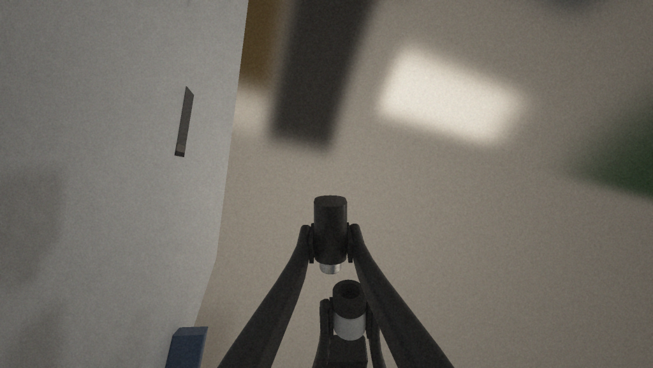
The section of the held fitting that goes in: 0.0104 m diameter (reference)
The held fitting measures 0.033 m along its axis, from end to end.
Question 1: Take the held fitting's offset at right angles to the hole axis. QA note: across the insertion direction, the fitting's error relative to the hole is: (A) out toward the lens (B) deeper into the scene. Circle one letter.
A
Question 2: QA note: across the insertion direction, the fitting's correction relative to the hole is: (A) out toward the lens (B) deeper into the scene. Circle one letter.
B
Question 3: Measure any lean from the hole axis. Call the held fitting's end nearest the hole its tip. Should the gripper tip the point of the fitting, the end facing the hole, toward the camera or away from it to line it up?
Away from it
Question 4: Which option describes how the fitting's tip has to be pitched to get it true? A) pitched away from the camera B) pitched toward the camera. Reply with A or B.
A
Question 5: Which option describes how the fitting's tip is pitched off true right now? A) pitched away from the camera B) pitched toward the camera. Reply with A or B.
B
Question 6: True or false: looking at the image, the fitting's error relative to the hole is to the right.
False
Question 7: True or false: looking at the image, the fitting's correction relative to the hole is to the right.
True
